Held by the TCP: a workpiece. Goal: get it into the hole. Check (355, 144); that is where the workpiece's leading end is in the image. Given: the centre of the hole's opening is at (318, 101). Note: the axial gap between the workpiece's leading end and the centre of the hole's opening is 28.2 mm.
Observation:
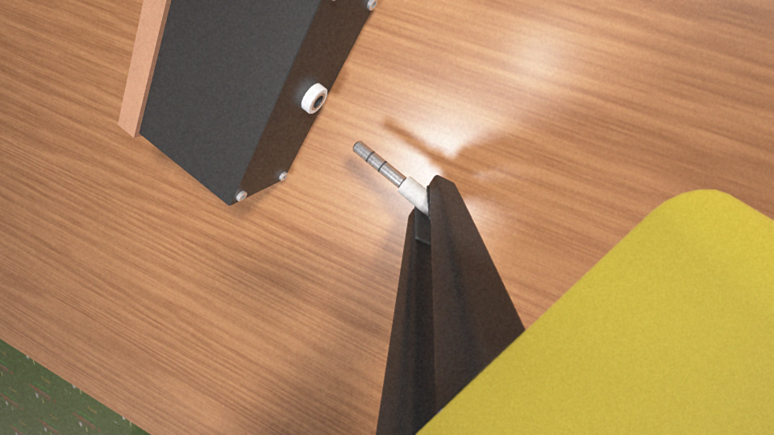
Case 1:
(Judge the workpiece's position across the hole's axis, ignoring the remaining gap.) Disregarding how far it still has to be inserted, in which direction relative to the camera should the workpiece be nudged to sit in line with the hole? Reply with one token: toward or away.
away
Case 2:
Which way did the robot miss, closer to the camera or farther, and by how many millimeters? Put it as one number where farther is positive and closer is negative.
-3 mm
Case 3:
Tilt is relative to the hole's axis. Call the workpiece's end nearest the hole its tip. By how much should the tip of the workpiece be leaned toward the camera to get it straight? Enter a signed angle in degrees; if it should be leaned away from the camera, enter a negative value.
5°
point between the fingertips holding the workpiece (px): (430, 199)
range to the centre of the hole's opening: 19.8 cm
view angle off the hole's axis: 69°
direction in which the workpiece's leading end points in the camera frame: [-0.76, -0.63, 0.14]
